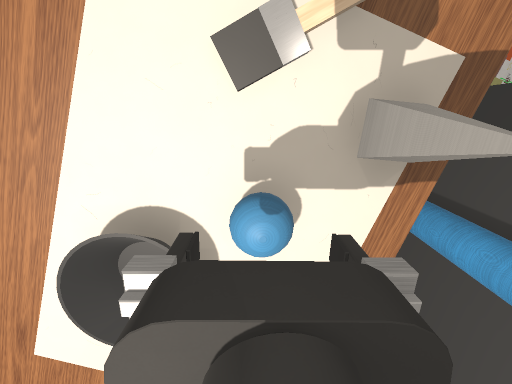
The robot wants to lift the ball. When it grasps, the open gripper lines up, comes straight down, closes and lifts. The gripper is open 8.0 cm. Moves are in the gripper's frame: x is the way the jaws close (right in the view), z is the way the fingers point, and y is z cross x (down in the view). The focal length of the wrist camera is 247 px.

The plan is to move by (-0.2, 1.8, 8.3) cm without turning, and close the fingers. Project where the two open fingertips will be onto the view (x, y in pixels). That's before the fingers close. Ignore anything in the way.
(215, 217) and (299, 219)

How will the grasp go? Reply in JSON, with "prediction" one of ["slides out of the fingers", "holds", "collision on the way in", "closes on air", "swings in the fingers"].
{"prediction": "holds"}
